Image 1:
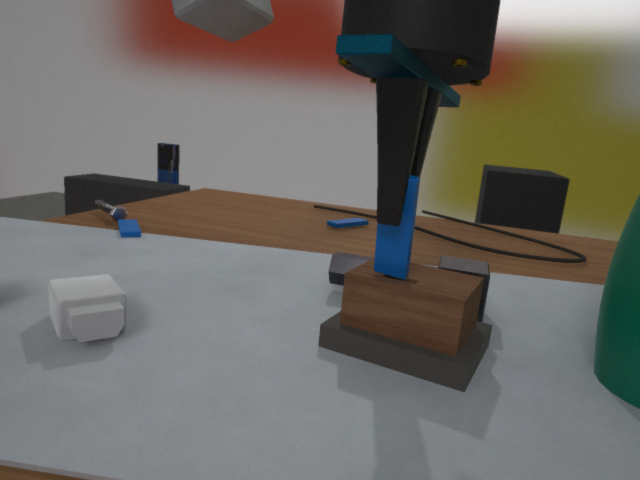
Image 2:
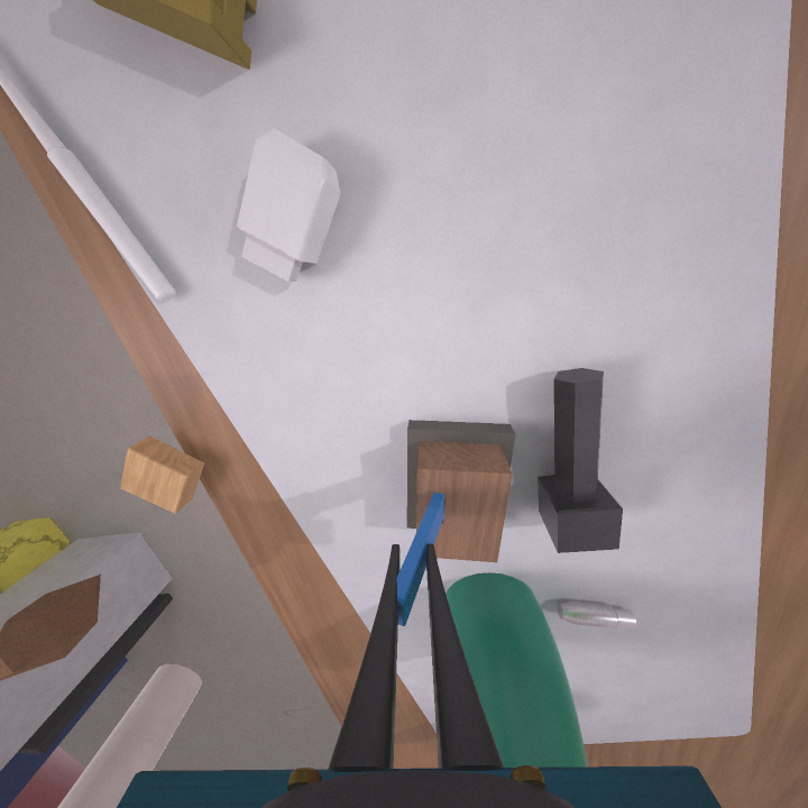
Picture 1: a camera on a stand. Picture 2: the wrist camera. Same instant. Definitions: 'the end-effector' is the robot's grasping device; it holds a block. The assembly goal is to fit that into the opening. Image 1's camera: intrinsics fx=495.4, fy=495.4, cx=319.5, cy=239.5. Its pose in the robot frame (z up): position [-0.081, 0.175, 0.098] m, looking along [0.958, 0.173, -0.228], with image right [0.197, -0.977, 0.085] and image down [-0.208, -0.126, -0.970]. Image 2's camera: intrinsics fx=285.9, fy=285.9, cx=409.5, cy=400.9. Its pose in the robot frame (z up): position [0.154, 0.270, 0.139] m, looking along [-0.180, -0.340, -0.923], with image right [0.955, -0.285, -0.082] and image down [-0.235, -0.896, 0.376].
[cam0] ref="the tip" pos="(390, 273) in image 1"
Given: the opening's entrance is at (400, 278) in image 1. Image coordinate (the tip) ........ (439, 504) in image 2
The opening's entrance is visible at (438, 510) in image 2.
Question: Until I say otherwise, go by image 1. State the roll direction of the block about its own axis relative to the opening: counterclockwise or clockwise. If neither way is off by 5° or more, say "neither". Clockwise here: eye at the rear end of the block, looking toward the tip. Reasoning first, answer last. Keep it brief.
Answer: Across its tip, its midline runs from (376, 269) to (405, 278)
Matched to the opening, that would run from (377, 269) to (405, 278)
So it's rolled about 1° counterclockwise
So: neither
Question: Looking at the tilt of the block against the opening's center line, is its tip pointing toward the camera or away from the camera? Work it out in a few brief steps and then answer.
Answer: If it were straight, the block would be seen about 74° from end-on
It's seen about 56° from end-on
Its rear end leans 74 - 56 = 18° toward the camera, so its tip points away from the camera
So: away
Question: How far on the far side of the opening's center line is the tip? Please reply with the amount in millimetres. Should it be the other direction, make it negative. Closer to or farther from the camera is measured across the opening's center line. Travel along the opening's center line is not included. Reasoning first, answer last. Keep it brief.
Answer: Image 1: tip at (390, 273), opening at (400, 278)
Image 2: tip at (439, 504), opening at (438, 510)
Let g be the gap along the axis, d the offset away from image 1's camera, and s the offset to the right in image 1
s ≈ -4.4 mm
In image 1 it looks 1.5 mm out along the axis: 0.96 g + 0.29 d = 1.5
In image 2 it looks 0.4 mm across the axis (right is positive): 0.97 d + 0.25 s = 0.4
Solving: g = 1.1 mm, d = 1.5 mm
So: 1.5
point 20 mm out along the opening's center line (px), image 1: (406, 234)
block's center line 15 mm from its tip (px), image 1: (393, 244)
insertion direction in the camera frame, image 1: [-0.08, 0.97, 0.23]
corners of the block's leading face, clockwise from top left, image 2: (436, 492), (443, 494), (442, 515), (435, 514)
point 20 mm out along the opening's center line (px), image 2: (439, 547)
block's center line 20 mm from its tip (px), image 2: (425, 540)
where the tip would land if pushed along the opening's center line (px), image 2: (439, 502)
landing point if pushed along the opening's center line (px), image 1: (390, 276)
